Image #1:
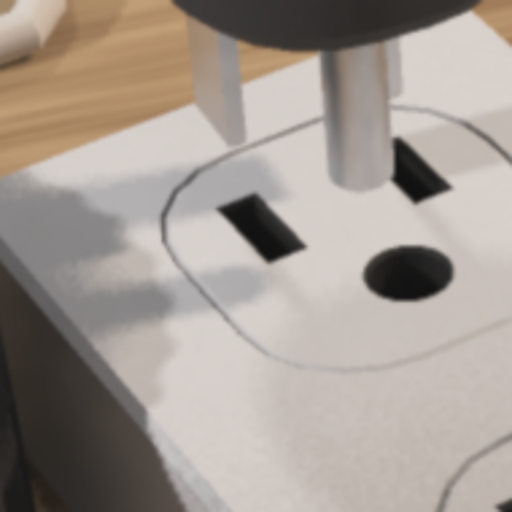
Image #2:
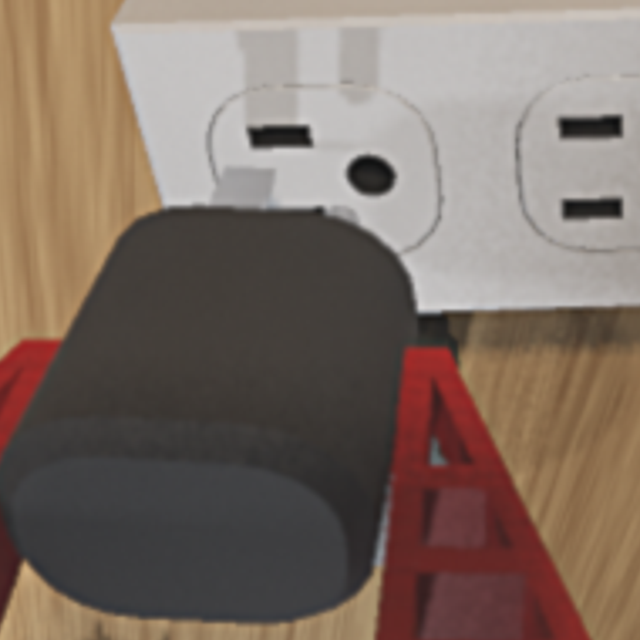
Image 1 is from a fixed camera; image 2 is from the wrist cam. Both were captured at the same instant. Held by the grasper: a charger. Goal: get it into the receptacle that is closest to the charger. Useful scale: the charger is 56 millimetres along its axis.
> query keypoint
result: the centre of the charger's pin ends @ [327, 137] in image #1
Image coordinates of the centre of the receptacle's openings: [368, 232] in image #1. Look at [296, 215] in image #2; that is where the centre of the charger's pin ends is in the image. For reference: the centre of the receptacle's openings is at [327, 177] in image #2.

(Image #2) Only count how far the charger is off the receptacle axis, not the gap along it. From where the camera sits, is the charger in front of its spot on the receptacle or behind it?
behind
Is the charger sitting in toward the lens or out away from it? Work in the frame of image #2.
out
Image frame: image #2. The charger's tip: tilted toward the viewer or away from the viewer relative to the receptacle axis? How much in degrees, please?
away, 1°
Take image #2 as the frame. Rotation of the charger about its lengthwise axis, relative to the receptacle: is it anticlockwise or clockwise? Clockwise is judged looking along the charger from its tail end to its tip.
clockwise
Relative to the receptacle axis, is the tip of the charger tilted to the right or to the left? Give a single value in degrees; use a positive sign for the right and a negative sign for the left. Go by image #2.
+2
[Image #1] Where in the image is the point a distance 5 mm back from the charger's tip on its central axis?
[323, 78]
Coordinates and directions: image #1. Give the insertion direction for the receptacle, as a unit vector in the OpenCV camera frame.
[0.05, 0.67, 0.74]
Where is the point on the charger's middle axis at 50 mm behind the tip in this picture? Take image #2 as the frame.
[199, 498]
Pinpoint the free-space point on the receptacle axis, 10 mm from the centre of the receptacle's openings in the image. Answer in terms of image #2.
[316, 220]
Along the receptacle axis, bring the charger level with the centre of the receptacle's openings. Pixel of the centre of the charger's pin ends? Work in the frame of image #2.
[305, 185]
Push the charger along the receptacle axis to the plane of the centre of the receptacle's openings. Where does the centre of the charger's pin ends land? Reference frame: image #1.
[335, 216]
